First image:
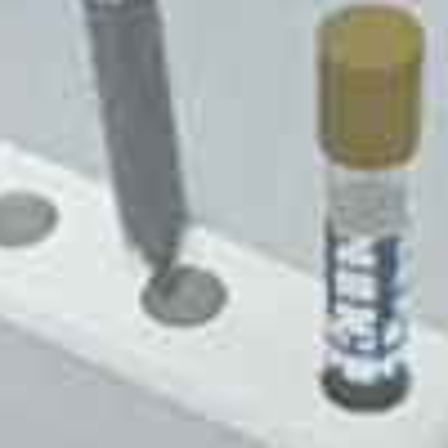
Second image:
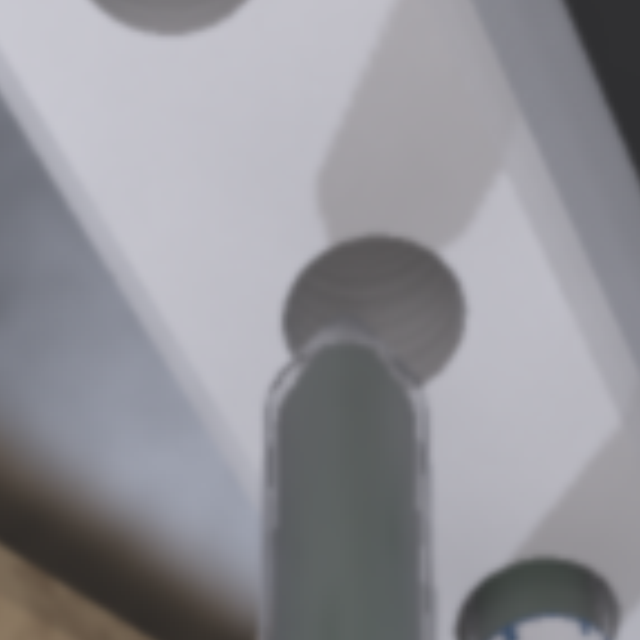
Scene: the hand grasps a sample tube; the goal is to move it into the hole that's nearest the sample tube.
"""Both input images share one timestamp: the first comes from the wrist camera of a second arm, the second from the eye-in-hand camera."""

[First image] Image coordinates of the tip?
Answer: x=163, y=275
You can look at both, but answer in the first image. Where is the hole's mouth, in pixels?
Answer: x=184, y=296
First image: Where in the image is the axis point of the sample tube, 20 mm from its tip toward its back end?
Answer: x=143, y=149
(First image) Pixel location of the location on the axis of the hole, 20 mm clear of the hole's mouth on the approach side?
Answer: x=176, y=171
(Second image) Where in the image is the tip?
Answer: x=346, y=331
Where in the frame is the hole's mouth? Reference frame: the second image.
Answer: x=374, y=319
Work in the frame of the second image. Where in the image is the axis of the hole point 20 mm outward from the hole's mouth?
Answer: x=397, y=538
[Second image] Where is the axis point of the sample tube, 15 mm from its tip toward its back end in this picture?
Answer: x=346, y=490
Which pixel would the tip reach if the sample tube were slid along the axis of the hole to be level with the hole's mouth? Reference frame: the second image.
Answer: x=342, y=298
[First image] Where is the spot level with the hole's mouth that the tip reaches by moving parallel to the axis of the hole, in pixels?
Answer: x=164, y=295
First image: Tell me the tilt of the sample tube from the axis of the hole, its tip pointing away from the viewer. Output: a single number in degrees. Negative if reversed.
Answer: 0
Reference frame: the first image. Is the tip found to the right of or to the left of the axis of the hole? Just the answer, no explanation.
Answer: left
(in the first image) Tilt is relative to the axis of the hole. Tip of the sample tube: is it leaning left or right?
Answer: Right.
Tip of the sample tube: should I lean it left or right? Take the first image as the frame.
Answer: Left.
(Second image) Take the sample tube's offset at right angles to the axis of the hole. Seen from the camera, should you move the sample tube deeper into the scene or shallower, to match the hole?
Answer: Deeper
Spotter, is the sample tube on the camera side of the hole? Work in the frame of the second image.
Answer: Yes
